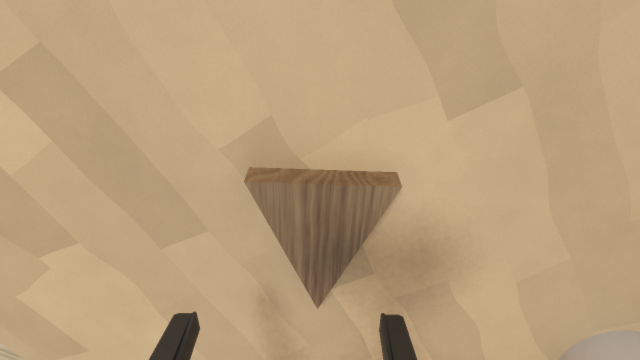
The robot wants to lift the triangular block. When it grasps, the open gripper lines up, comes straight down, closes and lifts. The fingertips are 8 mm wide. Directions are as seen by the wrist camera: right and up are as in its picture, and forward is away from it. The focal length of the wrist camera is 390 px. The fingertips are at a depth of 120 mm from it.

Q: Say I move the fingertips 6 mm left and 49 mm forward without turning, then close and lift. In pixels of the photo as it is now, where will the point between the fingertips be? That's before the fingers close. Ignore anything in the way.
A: [284, 280]

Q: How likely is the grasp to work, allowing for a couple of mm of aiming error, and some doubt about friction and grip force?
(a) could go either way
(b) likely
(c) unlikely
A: c
